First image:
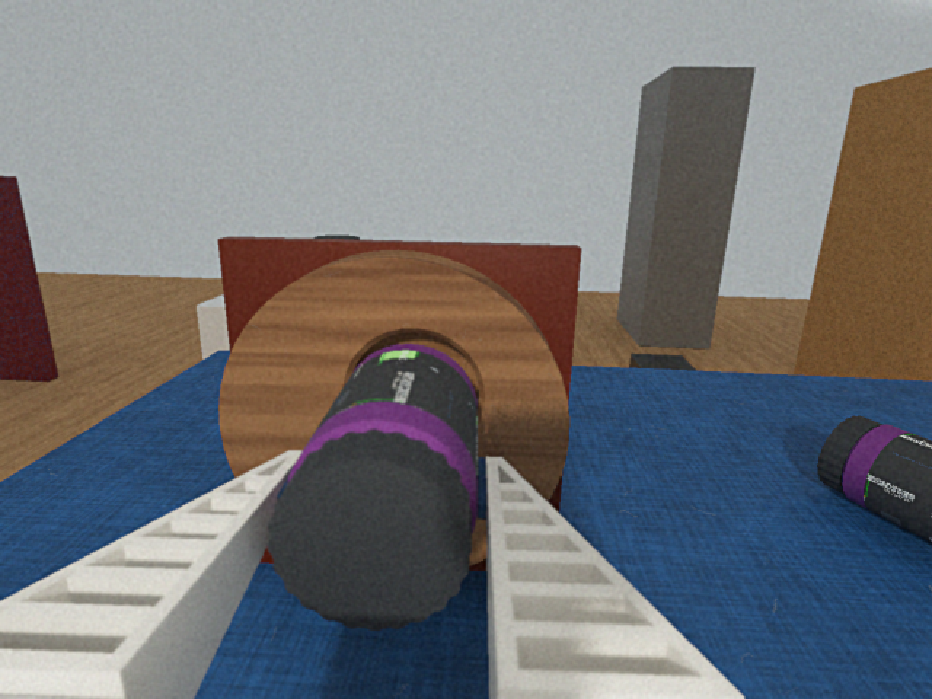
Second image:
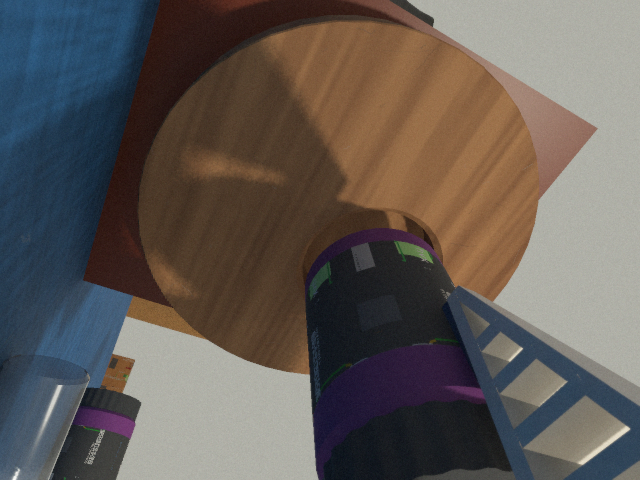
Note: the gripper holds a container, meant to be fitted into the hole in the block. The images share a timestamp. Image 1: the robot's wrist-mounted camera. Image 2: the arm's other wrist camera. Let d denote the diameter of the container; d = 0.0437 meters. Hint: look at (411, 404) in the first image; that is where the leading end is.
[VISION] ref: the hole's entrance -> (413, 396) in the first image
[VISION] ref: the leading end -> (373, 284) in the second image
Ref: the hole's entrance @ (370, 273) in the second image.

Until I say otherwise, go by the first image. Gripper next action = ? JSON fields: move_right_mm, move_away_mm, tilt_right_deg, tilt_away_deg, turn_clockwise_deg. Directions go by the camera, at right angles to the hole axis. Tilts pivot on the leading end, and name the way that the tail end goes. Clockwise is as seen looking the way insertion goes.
{"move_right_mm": 0.0, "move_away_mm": -0.3, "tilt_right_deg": 0, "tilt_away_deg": 0, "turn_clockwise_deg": 0}
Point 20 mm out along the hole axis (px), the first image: (406, 422)
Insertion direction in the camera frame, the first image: [0.03, -0.29, 0.96]
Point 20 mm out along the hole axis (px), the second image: (382, 313)
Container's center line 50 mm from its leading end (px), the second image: (414, 425)
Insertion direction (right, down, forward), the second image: [-0.07, -0.52, 0.85]
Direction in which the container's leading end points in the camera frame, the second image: [-0.07, -0.52, 0.85]
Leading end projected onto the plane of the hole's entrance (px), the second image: (369, 272)
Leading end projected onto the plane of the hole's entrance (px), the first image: (413, 397)
